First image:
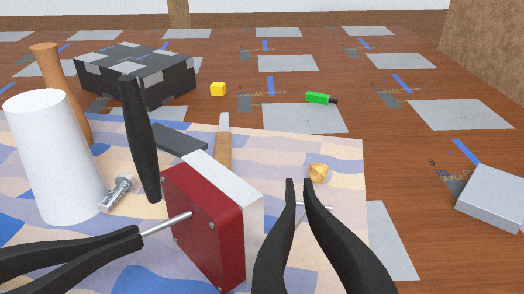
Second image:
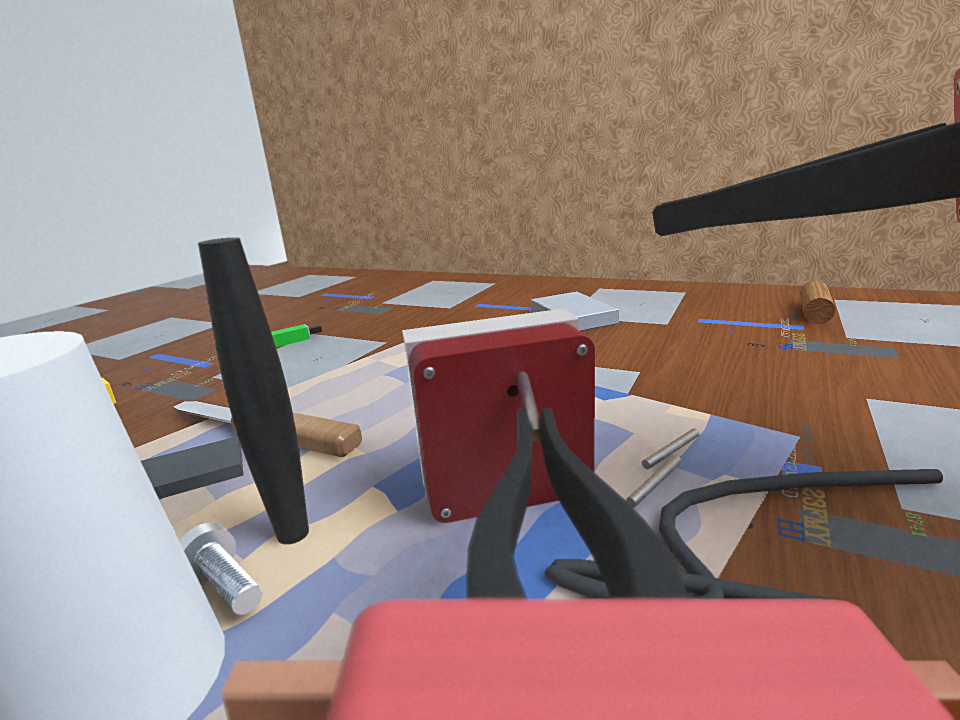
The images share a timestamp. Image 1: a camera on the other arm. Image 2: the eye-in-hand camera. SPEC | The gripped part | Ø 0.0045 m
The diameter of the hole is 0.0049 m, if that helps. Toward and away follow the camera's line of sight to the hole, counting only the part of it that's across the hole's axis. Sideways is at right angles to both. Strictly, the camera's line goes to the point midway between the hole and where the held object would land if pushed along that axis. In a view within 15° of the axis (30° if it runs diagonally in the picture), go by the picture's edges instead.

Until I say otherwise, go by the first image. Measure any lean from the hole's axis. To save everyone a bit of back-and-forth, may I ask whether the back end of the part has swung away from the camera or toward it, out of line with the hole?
Away

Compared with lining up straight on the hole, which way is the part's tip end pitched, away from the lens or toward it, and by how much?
Toward the lens, 9°

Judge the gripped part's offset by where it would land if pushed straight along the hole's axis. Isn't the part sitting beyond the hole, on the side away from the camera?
No

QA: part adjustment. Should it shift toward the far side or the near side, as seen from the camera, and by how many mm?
Far side, 6 mm

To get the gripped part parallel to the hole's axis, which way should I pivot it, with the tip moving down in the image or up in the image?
Up

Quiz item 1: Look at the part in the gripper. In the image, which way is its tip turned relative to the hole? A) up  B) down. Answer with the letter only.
B
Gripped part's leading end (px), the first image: (191, 213)
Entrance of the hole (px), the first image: (189, 215)
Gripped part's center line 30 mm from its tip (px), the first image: (143, 233)
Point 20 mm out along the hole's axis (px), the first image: (161, 231)
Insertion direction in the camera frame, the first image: [0.74, -0.37, 0.56]
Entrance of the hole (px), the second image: (513, 390)
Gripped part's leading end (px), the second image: (522, 377)
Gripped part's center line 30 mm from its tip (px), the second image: (532, 418)
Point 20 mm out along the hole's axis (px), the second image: (528, 414)
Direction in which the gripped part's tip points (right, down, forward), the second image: [-0.03, -0.40, 0.91]
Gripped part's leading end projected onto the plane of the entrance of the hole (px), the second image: (521, 377)
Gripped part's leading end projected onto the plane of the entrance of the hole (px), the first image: (192, 212)
